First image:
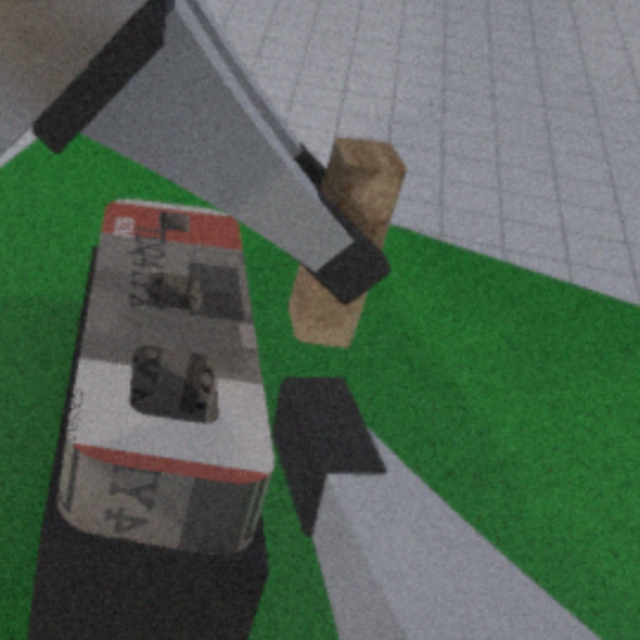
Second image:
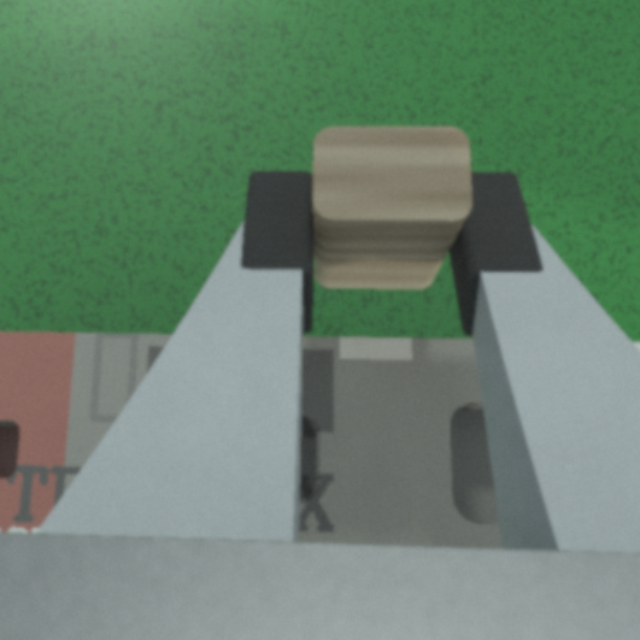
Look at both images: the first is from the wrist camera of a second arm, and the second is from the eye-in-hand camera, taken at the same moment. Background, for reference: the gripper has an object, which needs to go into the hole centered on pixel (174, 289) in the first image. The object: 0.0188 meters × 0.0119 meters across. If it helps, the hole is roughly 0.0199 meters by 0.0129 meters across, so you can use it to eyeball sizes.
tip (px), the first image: (318, 324)
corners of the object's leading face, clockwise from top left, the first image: (287, 301), (339, 308), (352, 348), (296, 340)
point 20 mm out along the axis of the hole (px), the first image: (188, 214)
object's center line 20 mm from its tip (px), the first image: (342, 243)
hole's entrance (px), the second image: (253, 455)
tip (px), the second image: (373, 251)
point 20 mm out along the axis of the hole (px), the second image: (243, 449)
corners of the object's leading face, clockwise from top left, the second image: (314, 215), (431, 216), (434, 289), (314, 287)
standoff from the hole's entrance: 5.3 mm
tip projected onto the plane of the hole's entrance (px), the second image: (371, 259)
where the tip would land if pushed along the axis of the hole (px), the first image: (312, 344)
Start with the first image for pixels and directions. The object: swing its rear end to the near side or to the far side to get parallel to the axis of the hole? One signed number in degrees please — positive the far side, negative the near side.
0.0
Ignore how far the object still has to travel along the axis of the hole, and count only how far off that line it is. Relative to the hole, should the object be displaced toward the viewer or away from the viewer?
Away from the viewer
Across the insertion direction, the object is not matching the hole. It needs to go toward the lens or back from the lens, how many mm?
Back from the lens, 13.5 mm.
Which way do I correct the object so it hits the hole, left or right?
left
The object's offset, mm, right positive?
34.3 mm
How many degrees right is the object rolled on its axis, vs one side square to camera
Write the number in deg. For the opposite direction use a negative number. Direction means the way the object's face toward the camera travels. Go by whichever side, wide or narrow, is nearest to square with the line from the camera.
+14.3
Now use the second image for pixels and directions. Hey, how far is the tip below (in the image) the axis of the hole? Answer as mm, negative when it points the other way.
-31.1
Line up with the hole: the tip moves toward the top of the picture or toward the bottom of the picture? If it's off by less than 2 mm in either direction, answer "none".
down
